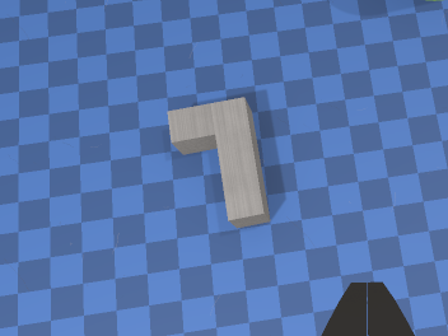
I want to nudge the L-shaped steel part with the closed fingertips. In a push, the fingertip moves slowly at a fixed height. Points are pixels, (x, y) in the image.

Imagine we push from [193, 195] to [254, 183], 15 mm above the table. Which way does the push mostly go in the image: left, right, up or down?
right

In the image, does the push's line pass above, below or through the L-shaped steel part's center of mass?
Below it

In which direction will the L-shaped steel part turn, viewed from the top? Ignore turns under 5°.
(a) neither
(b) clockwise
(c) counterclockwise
c
